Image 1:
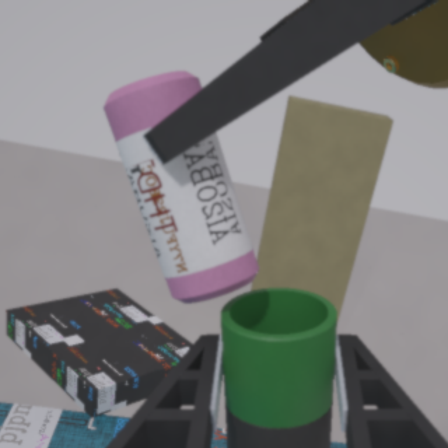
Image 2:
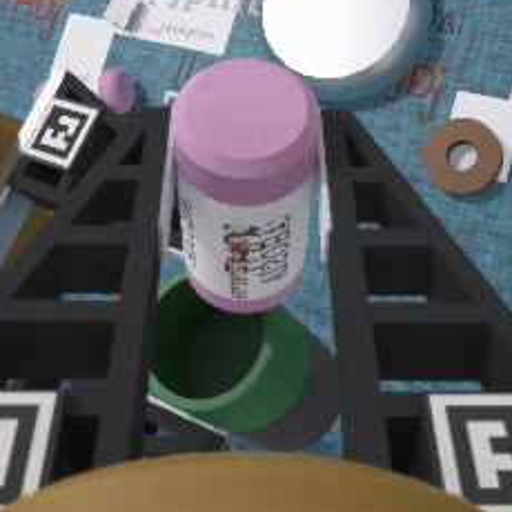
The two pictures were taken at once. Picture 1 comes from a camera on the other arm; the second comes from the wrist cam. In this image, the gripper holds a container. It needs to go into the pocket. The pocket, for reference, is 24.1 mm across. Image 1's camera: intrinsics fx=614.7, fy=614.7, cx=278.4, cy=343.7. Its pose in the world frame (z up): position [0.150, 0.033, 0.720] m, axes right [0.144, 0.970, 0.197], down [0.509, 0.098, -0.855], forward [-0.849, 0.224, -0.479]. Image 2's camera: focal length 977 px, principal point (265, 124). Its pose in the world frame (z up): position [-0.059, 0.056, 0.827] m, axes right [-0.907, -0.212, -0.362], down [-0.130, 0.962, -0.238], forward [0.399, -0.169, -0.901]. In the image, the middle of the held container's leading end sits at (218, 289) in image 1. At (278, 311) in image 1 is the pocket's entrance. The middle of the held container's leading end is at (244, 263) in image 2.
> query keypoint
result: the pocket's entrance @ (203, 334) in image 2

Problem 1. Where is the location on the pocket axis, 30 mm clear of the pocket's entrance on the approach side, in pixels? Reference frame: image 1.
(279, 187)
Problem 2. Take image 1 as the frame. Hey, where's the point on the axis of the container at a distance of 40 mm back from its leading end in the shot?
(161, 123)
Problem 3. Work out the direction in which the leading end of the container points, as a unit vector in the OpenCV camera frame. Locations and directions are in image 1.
[0.29, 0.91, 0.28]
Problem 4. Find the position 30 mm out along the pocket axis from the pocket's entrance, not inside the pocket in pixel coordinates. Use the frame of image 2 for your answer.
(139, 291)
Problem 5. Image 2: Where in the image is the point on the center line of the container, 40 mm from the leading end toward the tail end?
(245, 140)
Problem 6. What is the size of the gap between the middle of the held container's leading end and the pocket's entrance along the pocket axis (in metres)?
0.0040 m
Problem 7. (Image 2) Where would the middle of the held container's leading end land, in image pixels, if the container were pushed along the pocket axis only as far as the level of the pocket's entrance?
(251, 269)
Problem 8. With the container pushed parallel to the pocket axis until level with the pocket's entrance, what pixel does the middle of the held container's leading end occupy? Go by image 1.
(218, 304)
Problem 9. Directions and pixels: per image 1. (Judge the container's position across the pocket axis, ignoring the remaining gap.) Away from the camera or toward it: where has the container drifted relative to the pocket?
Away from it
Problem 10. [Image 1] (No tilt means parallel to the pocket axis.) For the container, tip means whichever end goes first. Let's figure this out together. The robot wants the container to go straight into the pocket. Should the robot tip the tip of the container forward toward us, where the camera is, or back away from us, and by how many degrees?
Back away from us, 13.1 degrees.
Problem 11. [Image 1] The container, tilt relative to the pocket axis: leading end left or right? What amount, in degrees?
right, 16.3 degrees
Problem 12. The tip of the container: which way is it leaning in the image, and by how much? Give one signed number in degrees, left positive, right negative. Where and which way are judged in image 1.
-16.3°
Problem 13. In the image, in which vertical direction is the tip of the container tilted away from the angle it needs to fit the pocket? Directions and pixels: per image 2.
Down
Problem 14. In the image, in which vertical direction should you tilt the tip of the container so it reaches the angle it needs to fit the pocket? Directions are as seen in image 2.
Up
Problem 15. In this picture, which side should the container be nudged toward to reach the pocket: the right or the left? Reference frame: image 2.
It should be nudged toward the left.
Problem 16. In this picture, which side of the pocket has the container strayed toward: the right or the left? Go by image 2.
It has strayed toward the right.
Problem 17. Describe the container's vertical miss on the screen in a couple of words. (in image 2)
Too far up
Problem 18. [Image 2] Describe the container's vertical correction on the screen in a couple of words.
Move it down
